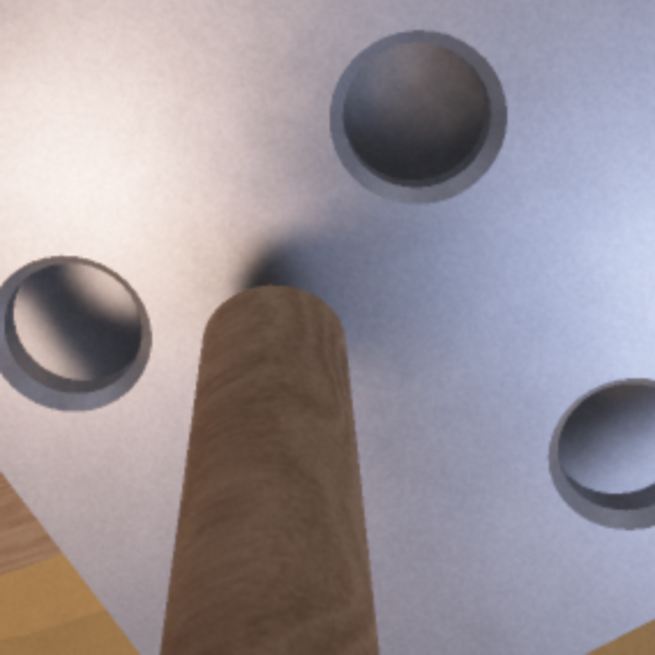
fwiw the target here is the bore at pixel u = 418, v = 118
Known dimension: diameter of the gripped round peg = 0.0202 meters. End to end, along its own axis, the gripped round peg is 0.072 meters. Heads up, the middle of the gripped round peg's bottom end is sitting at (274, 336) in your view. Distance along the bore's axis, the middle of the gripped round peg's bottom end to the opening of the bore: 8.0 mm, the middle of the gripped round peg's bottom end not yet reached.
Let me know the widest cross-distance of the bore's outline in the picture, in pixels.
151 px

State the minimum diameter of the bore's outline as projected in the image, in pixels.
145 px

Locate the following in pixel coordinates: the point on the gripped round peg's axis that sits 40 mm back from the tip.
(270, 599)

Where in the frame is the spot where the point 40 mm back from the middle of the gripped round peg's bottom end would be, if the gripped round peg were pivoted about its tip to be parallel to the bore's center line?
(247, 524)

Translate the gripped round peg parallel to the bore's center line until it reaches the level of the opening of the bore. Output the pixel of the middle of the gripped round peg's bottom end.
(277, 312)

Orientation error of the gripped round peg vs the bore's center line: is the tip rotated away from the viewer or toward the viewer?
Toward

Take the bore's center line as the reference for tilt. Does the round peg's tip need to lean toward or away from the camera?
It needs to lean away from the camera.

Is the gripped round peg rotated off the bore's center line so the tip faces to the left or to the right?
Left

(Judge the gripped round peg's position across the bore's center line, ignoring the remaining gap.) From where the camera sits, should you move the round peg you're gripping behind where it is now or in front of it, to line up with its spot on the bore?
In front

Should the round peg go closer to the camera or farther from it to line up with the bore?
Closer
